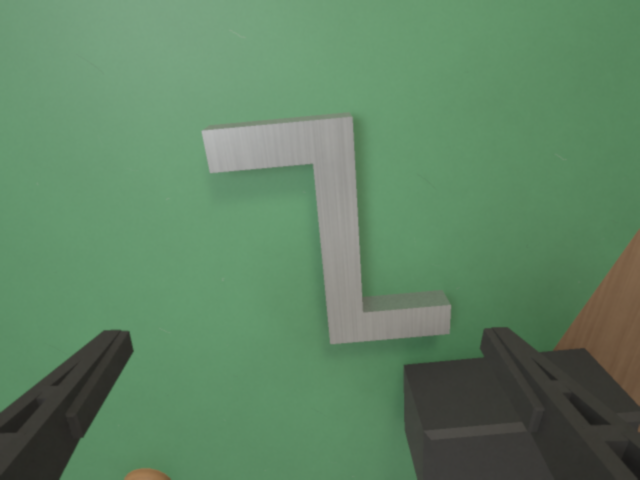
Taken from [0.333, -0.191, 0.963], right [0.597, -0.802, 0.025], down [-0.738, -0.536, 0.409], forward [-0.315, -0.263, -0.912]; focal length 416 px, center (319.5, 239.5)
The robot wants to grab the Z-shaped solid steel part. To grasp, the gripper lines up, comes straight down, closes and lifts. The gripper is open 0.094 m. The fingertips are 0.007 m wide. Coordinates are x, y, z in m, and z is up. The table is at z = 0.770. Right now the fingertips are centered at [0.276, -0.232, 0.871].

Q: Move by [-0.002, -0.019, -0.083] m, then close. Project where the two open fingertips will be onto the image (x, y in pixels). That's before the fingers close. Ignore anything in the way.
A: [236, 249] and [438, 249]

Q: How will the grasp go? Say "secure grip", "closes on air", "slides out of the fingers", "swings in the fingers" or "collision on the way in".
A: closes on air

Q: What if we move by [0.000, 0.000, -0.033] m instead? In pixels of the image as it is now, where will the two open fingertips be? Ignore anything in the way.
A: [169, 279] and [445, 278]
